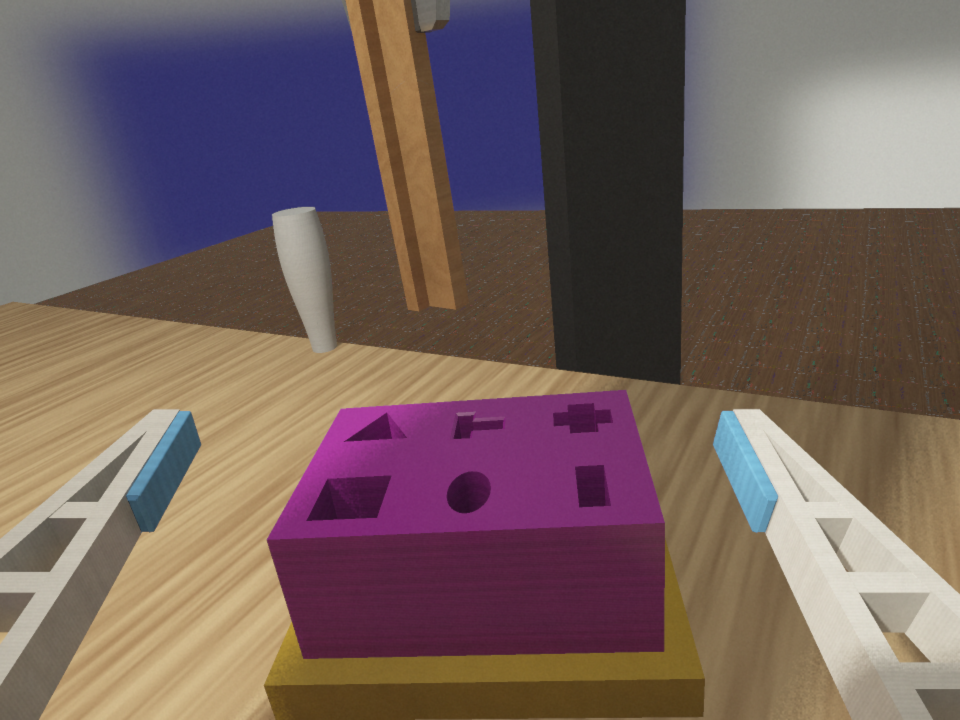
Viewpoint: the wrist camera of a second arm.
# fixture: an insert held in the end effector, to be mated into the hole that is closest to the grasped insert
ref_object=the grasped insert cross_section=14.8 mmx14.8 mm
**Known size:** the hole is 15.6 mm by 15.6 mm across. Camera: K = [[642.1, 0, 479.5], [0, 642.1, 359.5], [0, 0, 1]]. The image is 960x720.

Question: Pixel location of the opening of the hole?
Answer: x=479, y=424

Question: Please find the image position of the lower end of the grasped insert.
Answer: x=443, y=303

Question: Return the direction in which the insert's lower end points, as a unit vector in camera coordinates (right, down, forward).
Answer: [0.14, 0.91, 0.40]

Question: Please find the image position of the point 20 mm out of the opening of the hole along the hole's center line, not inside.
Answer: x=471, y=368

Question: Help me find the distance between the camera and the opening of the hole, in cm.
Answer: 21.0 cm

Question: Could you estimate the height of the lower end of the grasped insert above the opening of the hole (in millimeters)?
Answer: 43.9

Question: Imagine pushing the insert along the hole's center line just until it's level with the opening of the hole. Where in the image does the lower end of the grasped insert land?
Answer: x=462, y=433

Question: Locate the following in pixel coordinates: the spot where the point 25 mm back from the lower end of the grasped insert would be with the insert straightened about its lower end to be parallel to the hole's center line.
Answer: x=431, y=218

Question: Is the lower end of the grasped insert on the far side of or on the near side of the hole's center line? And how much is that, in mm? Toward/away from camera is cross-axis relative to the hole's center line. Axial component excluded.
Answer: 4.6 mm to the near side

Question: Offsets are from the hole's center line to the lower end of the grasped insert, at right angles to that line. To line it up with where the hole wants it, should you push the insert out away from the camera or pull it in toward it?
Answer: Push out

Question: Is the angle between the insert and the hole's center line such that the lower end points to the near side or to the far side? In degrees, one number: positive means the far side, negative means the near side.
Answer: 0

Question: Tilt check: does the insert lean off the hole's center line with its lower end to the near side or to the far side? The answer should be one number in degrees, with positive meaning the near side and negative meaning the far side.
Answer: 0

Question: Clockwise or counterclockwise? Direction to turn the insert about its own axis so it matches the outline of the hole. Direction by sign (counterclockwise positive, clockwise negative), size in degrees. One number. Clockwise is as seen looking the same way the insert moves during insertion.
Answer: 35

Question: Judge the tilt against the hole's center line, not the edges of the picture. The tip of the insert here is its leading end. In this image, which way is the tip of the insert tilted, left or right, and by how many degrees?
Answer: Right, 2 degrees
